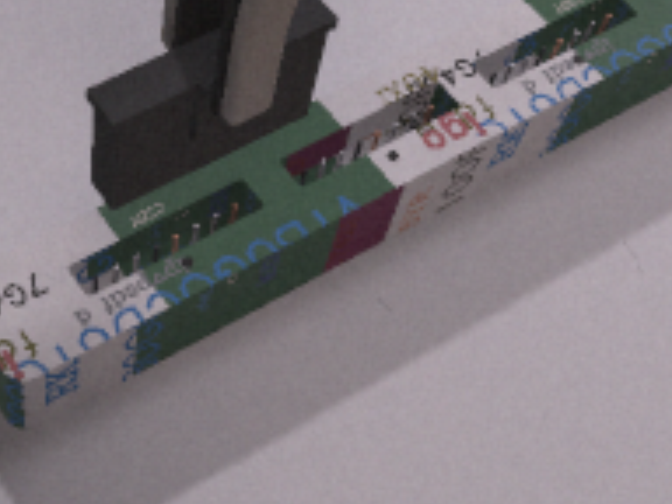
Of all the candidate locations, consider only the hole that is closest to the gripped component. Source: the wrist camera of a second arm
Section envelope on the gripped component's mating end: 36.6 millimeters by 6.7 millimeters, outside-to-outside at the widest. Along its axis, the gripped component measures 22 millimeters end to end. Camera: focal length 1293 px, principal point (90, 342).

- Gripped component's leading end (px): (201, 147)
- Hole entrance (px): (167, 236)
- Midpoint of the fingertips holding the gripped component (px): (214, 79)
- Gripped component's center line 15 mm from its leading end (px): (210, 83)
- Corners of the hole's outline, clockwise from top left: (66, 267), (242, 178), (265, 206), (87, 297)
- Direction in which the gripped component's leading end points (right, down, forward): [-0.02, 0.49, 0.87]
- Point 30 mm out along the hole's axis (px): (180, 127)
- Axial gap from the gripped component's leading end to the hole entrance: 28.4 mm
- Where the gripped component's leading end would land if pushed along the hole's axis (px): (186, 248)
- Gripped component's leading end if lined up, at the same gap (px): (179, 134)

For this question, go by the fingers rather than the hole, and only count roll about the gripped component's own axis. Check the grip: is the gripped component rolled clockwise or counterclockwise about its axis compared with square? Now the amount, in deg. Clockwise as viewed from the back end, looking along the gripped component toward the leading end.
0°

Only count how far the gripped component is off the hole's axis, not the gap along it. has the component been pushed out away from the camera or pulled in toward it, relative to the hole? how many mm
pulled in toward the camera, 2.1 mm

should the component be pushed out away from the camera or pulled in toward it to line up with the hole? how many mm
pushed out away from the camera, 2.1 mm

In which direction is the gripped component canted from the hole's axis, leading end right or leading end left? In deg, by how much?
0°
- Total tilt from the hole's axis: 0°
